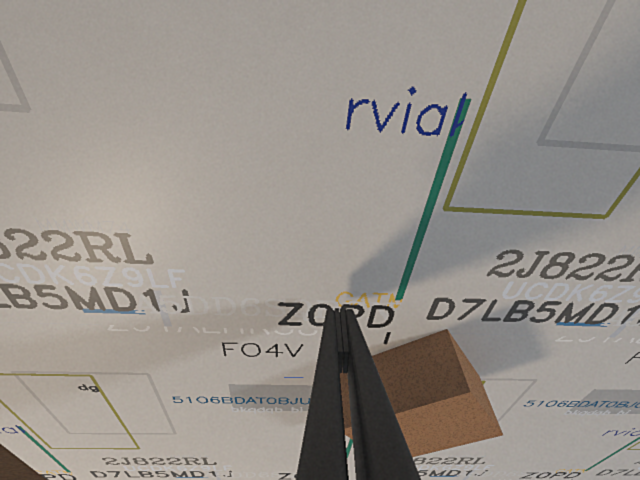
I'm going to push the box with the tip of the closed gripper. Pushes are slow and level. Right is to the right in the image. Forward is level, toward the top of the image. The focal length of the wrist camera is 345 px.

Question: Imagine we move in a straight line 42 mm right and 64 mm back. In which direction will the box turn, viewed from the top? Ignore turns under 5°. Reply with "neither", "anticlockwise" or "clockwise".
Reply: neither

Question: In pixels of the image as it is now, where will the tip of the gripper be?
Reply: (410, 389)
